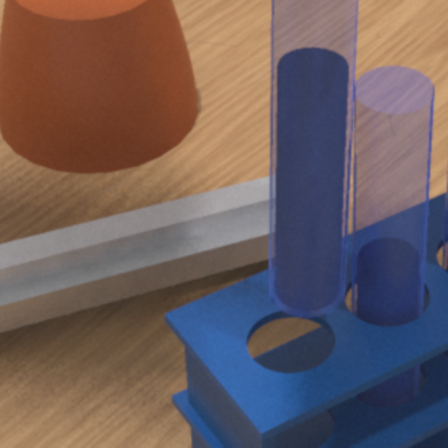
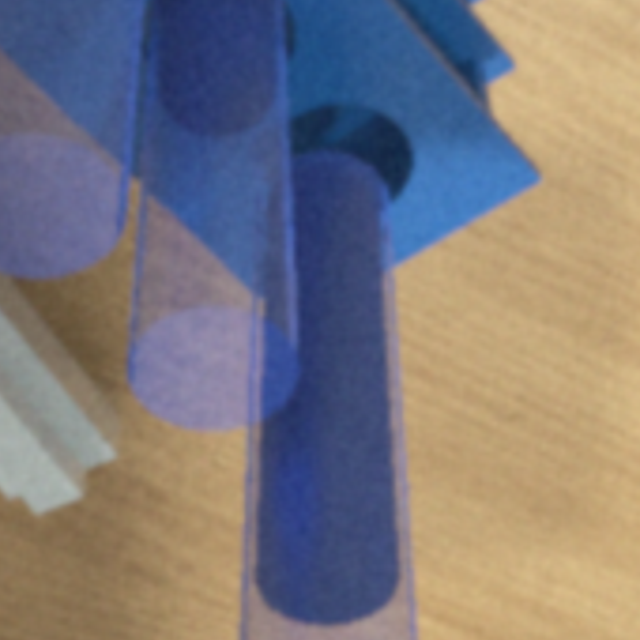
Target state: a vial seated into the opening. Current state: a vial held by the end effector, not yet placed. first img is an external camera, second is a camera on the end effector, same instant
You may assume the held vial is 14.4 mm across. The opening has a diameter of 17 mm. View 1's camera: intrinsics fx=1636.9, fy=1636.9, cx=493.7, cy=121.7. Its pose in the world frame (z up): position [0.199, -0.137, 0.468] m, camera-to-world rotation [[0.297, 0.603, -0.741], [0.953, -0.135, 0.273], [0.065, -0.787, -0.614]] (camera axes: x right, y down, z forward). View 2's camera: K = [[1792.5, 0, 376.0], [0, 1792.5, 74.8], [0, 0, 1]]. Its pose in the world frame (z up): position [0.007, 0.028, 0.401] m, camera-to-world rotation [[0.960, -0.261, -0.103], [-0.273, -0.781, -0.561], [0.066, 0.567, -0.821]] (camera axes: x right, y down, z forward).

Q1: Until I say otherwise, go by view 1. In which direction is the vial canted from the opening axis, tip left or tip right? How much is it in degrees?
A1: 2° left

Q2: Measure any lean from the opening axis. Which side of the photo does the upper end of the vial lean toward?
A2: The right.

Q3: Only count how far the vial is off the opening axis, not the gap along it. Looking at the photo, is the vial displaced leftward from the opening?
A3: No

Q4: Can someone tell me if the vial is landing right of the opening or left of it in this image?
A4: It's landing right of it.

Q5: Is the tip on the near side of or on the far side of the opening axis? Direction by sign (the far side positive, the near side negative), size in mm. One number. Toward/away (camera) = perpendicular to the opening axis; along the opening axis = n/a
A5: 2.1

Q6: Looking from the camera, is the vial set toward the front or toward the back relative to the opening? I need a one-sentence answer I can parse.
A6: It is set toward the back.

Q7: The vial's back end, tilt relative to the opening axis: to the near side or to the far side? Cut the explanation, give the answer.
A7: far side

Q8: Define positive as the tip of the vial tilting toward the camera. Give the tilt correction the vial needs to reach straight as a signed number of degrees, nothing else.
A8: -2
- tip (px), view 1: [306, 294]
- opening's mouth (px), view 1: [291, 340]
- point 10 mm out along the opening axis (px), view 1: [290, 303]
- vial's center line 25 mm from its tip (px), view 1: [309, 192]
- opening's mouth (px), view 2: [340, 163]
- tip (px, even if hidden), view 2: [322, 200]
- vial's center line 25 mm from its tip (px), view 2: [324, 356]
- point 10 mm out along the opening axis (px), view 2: [344, 219]
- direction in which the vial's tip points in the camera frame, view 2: [-0.03, -0.55, 0.84]
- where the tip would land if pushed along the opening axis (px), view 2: [319, 143]
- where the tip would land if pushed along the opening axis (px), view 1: [307, 332]

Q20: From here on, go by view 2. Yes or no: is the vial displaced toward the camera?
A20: Yes

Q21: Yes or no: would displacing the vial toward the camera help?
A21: No
